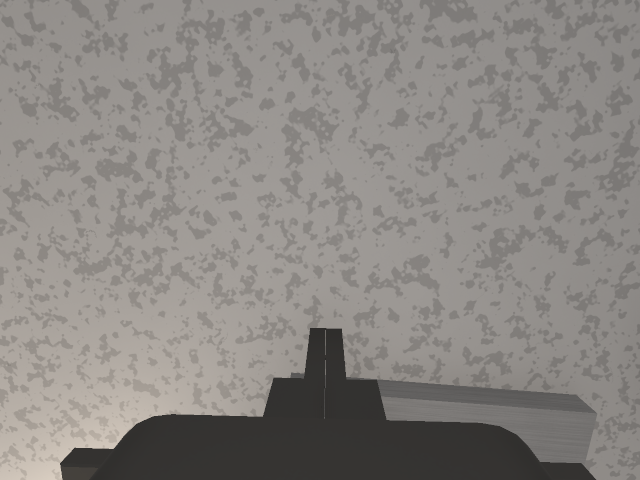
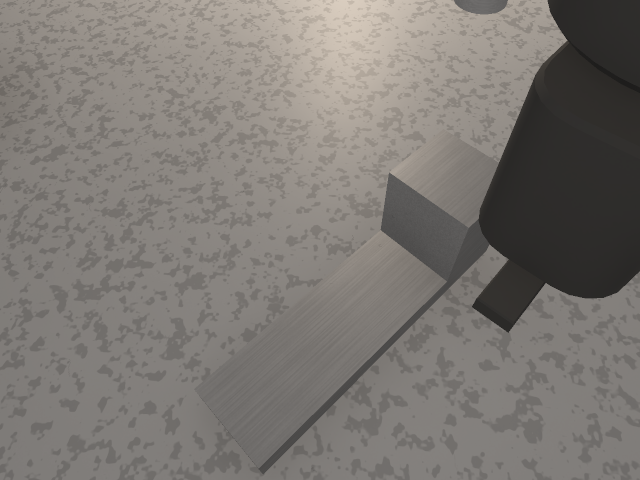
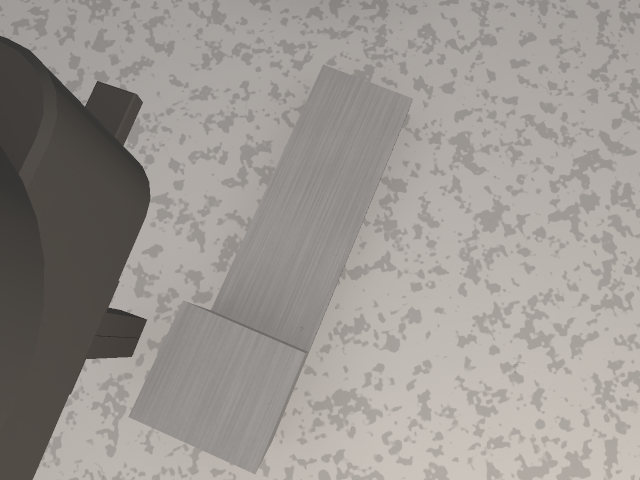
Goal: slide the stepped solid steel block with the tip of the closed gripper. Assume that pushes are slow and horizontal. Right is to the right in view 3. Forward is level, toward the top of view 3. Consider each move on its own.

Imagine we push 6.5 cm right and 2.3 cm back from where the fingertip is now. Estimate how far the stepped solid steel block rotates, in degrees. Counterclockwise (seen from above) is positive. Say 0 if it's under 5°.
29

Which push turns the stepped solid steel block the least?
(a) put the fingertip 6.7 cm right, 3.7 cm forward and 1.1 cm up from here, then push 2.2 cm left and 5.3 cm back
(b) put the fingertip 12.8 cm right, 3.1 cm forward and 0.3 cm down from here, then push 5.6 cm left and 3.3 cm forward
(a)

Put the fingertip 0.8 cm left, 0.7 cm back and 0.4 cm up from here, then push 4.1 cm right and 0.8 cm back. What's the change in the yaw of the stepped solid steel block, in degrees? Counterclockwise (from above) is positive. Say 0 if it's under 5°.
8

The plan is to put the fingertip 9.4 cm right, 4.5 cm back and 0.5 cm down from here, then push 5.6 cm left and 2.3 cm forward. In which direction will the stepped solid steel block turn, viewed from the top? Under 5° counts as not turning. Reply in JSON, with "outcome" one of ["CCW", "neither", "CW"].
{"outcome": "CW"}

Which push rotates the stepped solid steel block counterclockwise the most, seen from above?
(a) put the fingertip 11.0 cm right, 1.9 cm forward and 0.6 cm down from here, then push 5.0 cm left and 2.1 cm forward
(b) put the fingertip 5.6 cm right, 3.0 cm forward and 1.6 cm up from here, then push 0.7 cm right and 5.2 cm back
(a)
